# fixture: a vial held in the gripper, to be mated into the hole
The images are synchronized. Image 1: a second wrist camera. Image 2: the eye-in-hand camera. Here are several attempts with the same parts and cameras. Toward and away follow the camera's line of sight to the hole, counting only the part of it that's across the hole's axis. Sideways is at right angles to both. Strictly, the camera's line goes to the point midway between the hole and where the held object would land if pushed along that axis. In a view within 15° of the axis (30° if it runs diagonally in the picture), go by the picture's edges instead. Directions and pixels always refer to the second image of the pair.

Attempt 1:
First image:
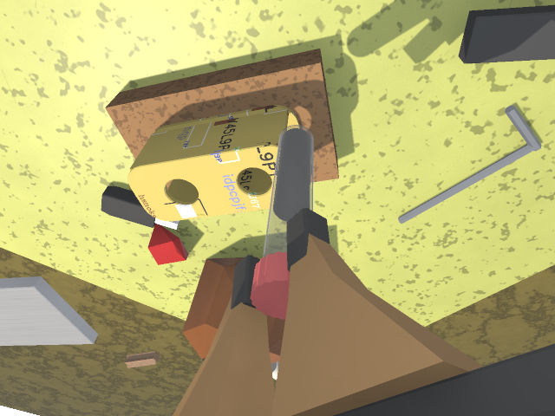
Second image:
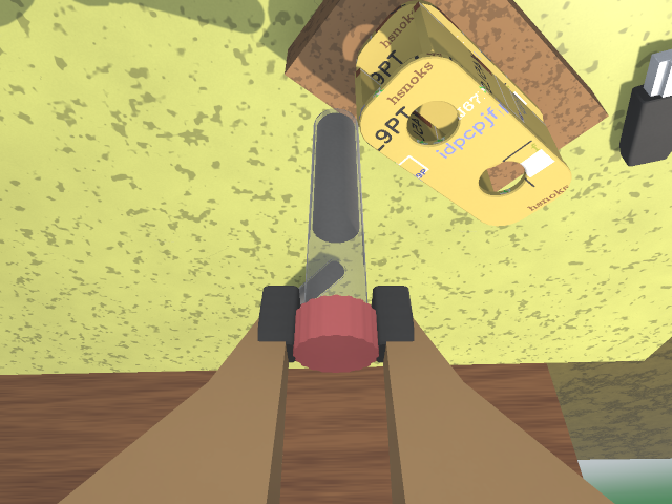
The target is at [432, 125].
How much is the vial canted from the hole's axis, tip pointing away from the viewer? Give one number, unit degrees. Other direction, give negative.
0
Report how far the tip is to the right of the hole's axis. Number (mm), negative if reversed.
-29
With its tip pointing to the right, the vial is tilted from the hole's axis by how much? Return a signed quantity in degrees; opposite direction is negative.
0
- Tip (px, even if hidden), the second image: [336, 126]
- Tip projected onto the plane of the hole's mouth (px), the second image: [336, 125]

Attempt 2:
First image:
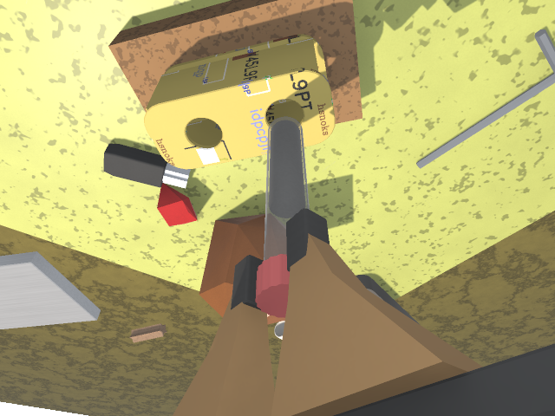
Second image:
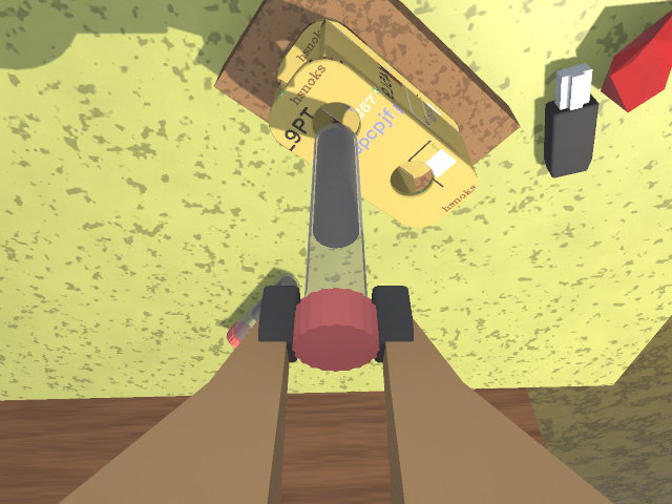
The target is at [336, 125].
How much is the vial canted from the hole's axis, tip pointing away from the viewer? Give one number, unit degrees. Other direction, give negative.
0
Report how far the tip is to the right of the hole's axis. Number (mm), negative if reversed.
0
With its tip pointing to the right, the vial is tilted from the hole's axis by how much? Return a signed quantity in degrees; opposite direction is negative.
0
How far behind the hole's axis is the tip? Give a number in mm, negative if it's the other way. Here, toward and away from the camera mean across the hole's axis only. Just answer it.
0
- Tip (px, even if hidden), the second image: [336, 141]
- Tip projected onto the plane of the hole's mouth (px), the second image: [336, 125]

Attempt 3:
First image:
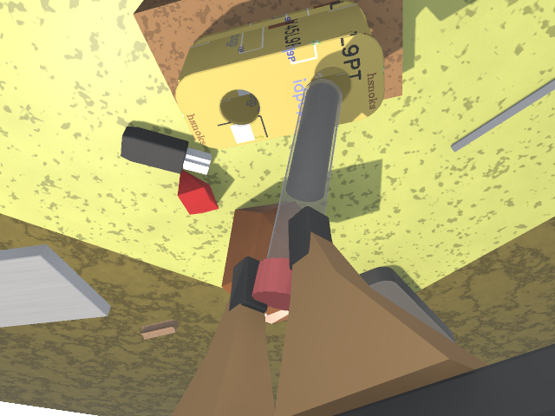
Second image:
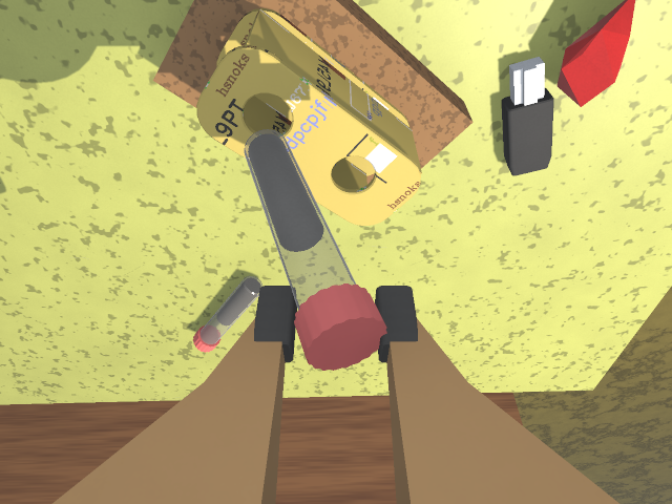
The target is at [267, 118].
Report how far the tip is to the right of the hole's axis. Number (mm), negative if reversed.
1
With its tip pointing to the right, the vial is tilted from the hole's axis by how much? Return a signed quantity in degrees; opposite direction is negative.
-18
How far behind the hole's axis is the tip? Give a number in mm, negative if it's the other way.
5
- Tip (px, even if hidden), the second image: [265, 147]
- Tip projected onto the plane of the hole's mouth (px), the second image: [268, 132]

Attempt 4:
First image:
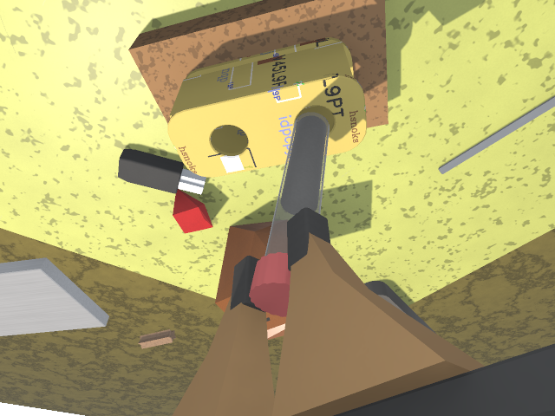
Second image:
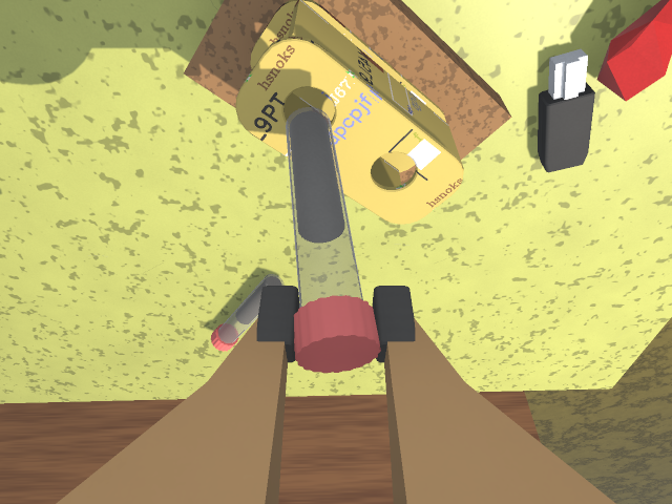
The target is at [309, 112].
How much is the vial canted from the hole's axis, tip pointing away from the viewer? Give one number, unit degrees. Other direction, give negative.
-5
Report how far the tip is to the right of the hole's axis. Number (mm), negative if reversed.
0
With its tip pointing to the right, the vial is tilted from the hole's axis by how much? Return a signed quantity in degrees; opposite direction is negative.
-8
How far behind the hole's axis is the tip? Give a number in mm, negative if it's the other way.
2
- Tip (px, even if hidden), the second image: [308, 124]
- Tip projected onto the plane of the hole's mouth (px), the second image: [308, 118]

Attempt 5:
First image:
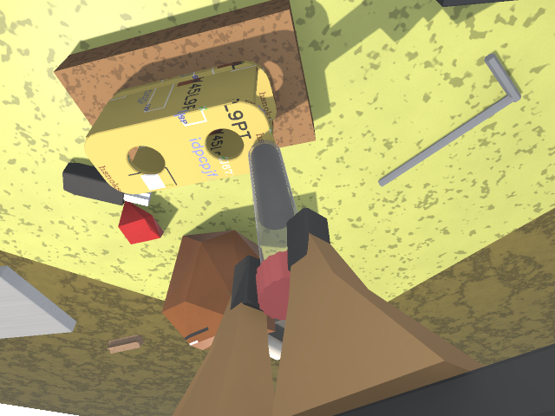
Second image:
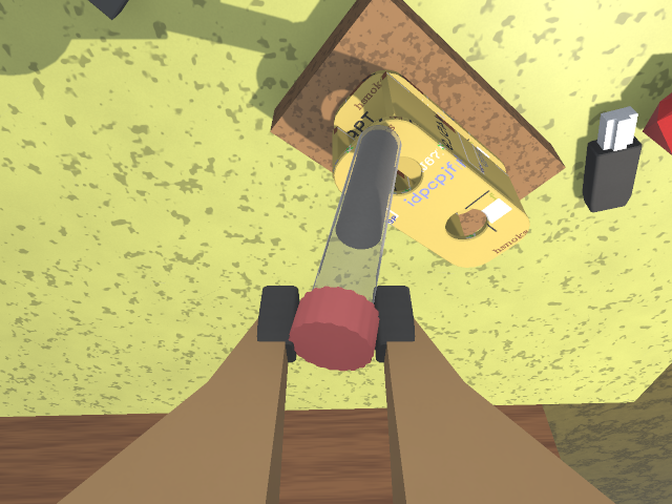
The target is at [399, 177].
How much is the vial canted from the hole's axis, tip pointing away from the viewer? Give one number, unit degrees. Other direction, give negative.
2
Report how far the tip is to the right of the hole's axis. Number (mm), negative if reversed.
-4
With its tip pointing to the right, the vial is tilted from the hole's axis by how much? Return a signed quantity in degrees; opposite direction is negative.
11
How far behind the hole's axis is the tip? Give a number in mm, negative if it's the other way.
-16
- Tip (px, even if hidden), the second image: [379, 143]
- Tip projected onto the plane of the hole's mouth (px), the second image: [379, 139]

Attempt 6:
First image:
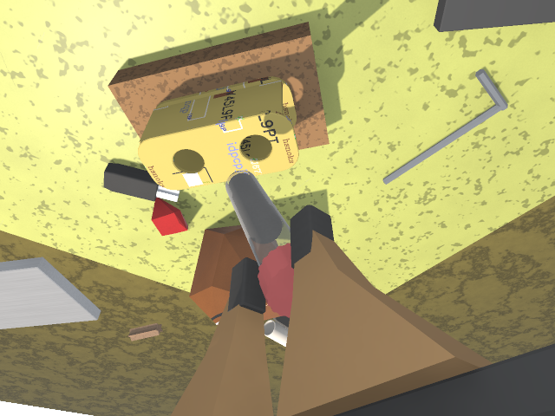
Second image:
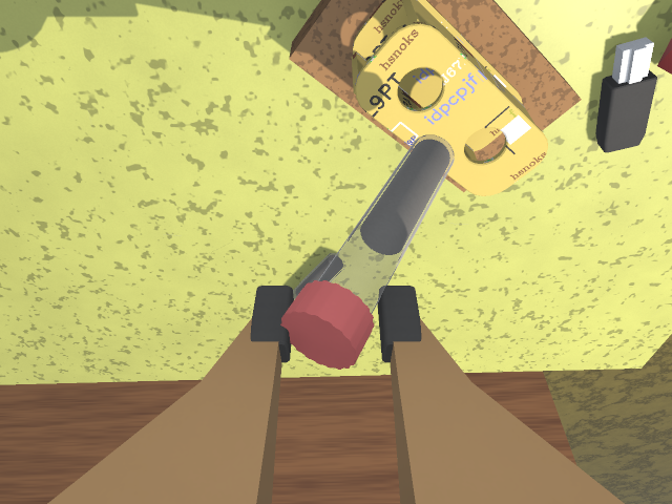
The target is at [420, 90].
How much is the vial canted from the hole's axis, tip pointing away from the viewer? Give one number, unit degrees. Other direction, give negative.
11
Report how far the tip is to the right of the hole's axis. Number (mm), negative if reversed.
-1
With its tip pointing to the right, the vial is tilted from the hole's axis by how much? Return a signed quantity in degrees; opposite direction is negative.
24
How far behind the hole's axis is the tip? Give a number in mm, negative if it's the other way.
6
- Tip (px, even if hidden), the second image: [433, 153]
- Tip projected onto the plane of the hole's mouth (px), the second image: [420, 106]
